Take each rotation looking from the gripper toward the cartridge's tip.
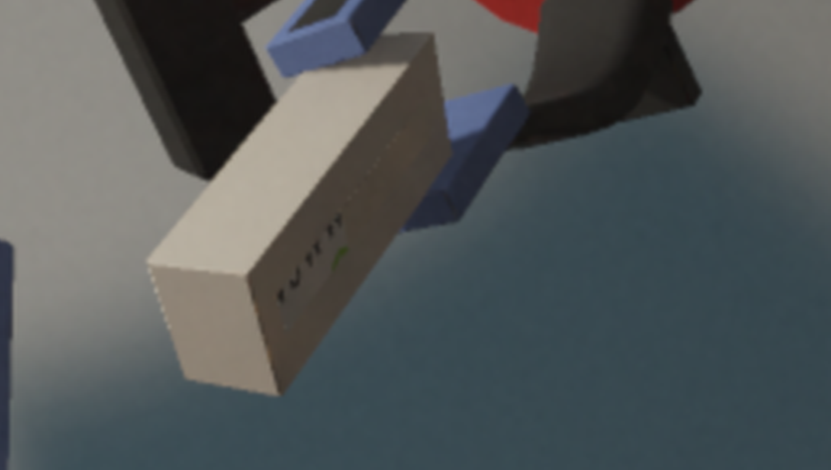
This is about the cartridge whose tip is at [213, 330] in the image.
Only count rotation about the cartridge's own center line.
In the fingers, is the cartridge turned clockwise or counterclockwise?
counterclockwise
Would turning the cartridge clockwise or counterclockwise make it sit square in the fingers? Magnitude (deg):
17 deg clockwise
